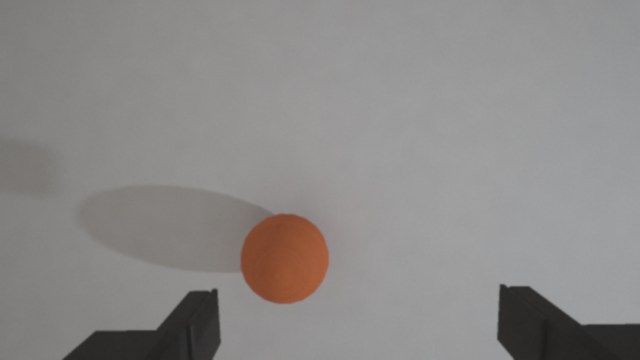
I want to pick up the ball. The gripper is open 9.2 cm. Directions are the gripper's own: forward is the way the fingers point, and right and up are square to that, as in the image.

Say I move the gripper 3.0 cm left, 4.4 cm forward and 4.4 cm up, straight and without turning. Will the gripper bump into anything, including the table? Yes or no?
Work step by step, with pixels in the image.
Path of the gripper's tip: [357, 313] to [279, 169]
Height above the table: 7.9 cm to 3.5 cm
Nothing is in the way.
Answer: No
